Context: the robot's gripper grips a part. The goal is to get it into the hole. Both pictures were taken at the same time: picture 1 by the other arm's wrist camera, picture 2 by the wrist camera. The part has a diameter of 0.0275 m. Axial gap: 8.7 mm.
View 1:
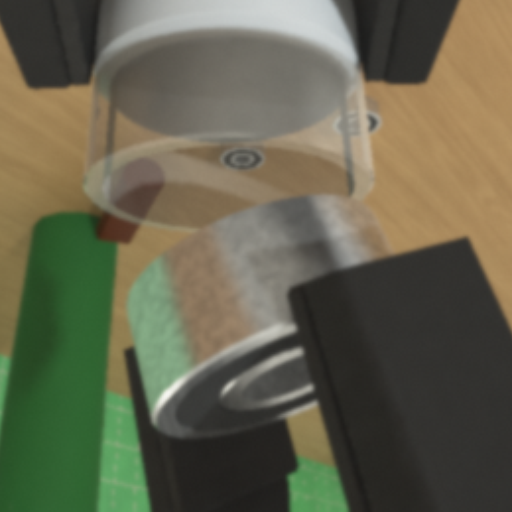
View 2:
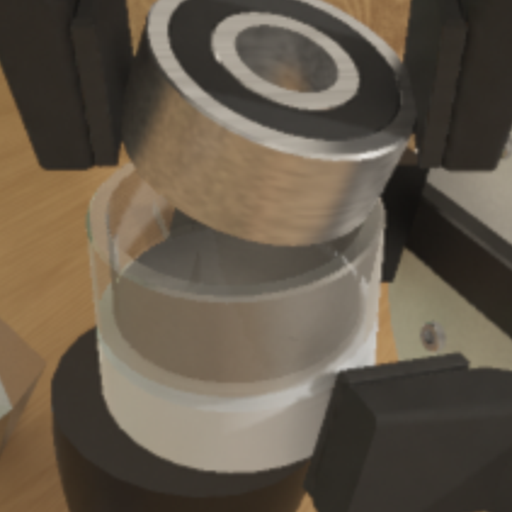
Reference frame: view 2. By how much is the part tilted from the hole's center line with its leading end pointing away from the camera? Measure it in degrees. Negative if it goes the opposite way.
11
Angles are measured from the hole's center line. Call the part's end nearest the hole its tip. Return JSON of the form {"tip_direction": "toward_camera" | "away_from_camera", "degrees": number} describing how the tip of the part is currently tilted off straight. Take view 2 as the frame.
{"tip_direction": "away_from_camera", "degrees": 11}
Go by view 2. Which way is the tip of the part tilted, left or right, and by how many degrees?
Left, 18 degrees
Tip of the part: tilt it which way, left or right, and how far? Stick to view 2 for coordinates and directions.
18° to the right
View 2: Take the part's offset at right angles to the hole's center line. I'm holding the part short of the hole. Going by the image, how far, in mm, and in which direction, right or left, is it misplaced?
1.8 mm, right
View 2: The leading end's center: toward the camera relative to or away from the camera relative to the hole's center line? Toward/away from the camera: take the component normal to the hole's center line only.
toward
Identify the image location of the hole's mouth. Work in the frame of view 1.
[229, 193]
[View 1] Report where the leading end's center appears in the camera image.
[255, 271]
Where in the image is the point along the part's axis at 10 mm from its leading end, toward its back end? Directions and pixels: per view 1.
[290, 366]
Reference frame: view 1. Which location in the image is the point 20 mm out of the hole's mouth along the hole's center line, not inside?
[231, 392]
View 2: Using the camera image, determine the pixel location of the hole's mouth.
[235, 204]
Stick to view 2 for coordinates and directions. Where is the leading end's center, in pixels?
[252, 142]
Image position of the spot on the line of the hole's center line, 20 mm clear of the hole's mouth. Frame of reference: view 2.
[233, 30]
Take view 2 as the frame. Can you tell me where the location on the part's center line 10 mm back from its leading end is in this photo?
[283, 65]
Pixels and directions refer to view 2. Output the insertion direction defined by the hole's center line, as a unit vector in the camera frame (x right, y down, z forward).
[0.00, 0.90, 0.44]
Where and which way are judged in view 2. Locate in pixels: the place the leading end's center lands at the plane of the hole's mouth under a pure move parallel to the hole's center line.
[252, 215]
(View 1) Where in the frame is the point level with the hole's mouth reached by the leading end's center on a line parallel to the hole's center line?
[253, 191]
